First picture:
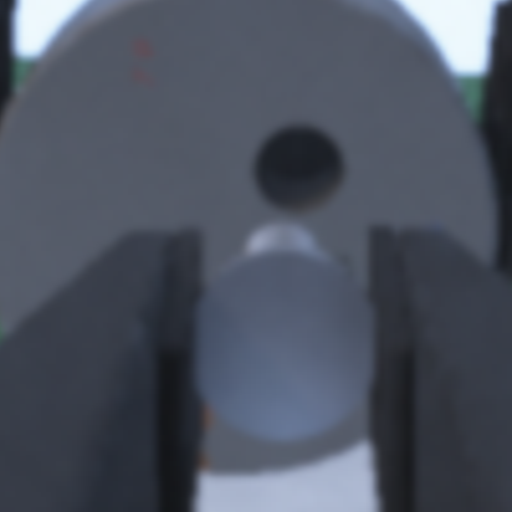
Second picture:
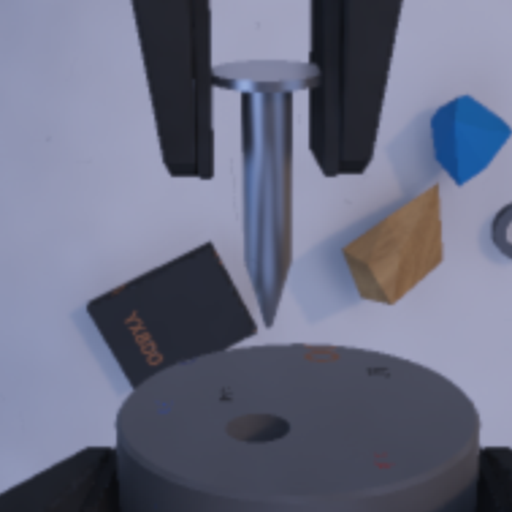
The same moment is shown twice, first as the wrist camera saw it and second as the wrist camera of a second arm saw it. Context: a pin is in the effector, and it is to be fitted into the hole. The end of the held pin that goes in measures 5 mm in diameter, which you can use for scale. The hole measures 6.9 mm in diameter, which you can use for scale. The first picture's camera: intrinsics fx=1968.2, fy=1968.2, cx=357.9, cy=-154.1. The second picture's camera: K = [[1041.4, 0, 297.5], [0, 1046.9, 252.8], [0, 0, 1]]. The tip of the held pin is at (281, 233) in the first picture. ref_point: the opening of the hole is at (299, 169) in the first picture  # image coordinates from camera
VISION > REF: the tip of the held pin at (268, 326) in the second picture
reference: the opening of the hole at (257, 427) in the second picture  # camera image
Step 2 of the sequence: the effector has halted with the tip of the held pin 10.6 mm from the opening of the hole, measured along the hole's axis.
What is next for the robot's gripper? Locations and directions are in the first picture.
Tilt the pin's back end 4.2° farther from the camera, pivoting on its leading end. Shift the pin 0.0014 m right and 0.0015 m closer to the camera. Then guide it straight in.
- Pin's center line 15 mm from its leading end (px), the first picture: (282, 291)
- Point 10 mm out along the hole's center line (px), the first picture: (300, 209)
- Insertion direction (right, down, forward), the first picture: [-0.04, -0.12, 0.99]
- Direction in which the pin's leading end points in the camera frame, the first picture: [-0.04, -0.04, 1.00]
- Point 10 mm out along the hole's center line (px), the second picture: (256, 337)
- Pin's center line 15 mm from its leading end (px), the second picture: (267, 186)
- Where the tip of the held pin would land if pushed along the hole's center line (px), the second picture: (269, 420)
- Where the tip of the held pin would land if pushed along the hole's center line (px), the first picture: (281, 189)
